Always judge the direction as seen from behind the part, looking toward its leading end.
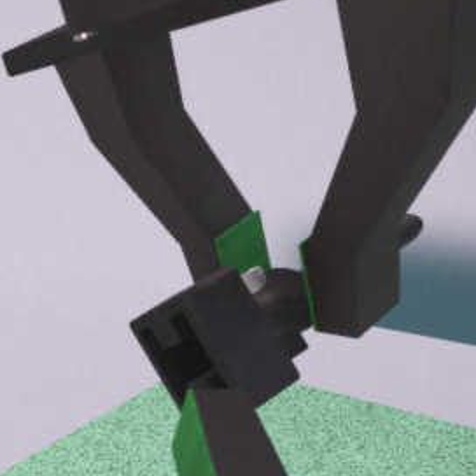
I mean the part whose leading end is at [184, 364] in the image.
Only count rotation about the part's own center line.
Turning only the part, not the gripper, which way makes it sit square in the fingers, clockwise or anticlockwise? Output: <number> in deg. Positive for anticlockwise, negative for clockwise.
+28
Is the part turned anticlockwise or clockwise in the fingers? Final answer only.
clockwise
